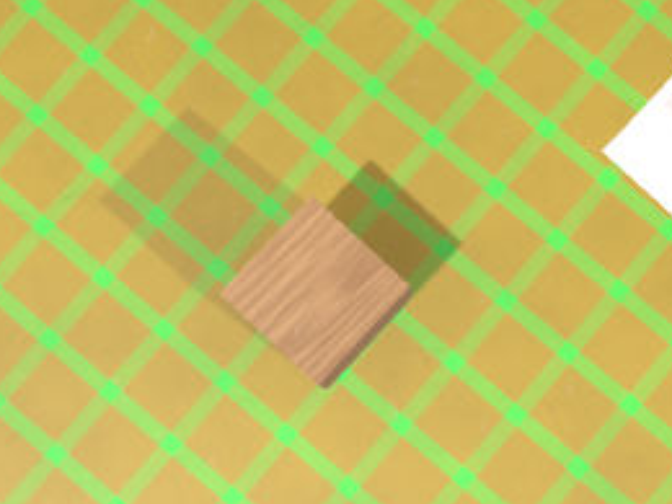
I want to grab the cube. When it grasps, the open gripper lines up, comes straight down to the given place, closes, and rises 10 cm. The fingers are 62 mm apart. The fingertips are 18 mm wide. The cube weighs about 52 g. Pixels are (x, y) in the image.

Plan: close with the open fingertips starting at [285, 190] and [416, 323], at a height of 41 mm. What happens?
It's held firmly, and lifts cleanly.
